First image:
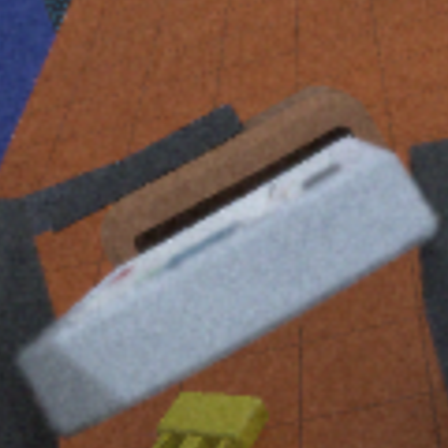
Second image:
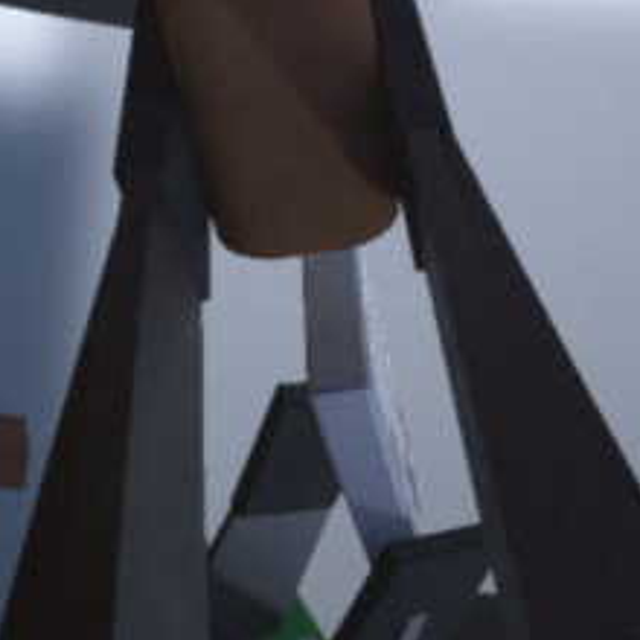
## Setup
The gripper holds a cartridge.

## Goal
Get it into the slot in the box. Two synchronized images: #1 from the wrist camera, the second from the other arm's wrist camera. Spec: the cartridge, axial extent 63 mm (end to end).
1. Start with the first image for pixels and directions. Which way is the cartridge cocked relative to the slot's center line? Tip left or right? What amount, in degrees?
Right, 1 degree

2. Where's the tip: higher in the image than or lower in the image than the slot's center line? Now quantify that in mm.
0 mm

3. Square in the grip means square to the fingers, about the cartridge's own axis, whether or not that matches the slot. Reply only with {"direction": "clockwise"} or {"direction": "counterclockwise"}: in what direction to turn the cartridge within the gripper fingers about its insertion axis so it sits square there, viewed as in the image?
{"direction": "clockwise"}

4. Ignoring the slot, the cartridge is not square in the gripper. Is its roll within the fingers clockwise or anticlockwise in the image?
Anticlockwise
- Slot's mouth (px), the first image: [253, 207]
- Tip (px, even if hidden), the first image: [247, 231]
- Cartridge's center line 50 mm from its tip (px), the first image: [230, 281]
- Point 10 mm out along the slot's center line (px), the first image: [251, 215]
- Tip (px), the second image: [332, 294]
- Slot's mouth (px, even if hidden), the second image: [301, 147]
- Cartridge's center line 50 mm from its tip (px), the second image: [386, 480]
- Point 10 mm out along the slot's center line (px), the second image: [313, 205]
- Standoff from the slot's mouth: 27 mm
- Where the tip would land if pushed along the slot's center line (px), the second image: [301, 148]
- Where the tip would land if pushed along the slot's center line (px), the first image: [251, 208]
